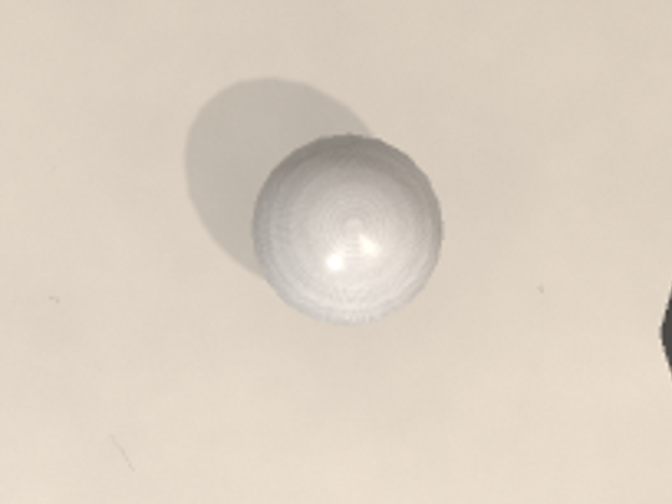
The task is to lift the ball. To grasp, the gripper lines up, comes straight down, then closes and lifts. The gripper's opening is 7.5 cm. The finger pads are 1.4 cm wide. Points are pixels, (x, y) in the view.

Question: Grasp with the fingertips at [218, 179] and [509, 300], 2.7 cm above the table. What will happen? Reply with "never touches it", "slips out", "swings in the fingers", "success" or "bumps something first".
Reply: success
